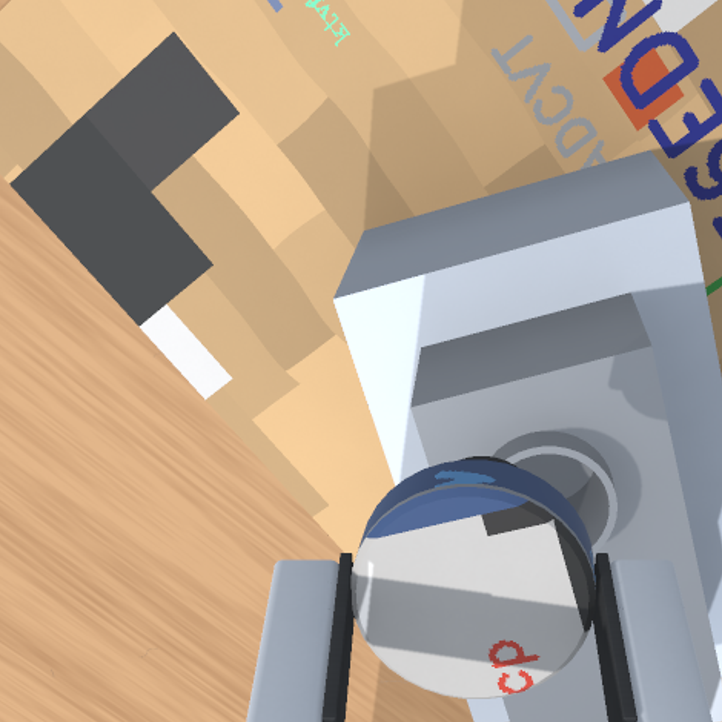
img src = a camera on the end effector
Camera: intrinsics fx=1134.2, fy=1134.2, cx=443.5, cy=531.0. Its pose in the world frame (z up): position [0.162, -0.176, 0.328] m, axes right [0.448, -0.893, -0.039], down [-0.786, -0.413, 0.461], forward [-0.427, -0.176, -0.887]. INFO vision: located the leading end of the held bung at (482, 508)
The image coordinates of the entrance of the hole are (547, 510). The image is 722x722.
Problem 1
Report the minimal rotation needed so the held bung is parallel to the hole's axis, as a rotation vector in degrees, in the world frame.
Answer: [2, 1, 0]
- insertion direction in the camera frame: [0.04, -0.46, 0.89]
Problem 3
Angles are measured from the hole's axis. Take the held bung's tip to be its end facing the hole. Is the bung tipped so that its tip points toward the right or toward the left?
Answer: Its tip points toward the right.
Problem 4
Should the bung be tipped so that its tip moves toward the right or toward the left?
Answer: Its tip should move toward the left.
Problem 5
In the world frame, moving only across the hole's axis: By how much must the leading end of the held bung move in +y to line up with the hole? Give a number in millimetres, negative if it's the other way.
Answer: -21.4
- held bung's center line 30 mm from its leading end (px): (471, 601)
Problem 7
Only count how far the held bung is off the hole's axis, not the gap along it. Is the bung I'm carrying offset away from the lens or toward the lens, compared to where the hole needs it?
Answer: It's offset toward the lens.
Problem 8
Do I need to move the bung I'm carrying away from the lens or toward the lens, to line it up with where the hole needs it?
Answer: I need to move it away from the lens.
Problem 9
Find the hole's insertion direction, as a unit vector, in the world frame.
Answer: [0.00, 0.00, -1.00]
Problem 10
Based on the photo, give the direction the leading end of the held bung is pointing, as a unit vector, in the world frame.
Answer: [0.02, -0.04, -1.00]
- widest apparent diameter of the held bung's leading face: 114 px
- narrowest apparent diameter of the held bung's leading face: 101 px
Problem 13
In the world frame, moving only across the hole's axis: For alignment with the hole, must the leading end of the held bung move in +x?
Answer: no
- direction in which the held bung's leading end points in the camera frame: [0.08, -0.46, 0.88]
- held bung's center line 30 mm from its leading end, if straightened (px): (481, 601)
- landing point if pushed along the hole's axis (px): (484, 413)
